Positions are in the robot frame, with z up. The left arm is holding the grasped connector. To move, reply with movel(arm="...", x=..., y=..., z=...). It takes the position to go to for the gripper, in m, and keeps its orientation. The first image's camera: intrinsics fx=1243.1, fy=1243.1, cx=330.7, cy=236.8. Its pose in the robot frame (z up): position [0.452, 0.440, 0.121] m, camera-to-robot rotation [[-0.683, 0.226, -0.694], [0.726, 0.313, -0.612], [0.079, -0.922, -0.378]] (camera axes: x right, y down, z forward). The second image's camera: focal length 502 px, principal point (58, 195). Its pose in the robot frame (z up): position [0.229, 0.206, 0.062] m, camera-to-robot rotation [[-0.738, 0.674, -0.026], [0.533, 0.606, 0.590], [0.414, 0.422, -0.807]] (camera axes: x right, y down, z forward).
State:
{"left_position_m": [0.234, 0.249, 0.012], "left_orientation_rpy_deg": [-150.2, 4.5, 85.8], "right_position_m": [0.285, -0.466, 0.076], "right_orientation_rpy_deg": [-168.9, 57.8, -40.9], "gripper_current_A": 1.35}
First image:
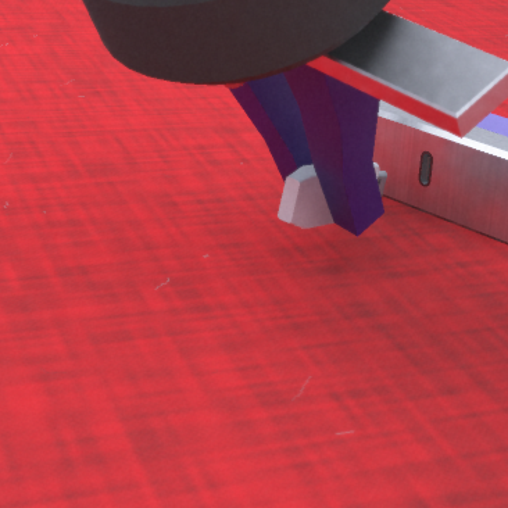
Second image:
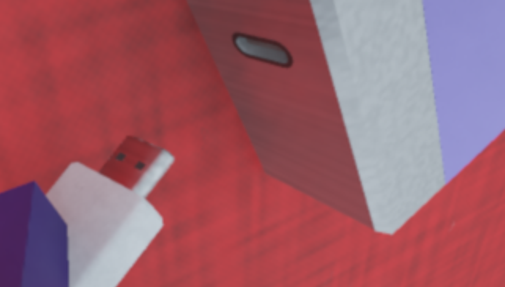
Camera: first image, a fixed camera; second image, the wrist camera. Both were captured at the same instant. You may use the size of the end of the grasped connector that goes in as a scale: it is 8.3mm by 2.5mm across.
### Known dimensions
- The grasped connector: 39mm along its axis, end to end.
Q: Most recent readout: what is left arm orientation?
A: [-150.2, 4.5, 85.8]
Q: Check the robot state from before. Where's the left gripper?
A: [0.234, 0.249, 0.012]
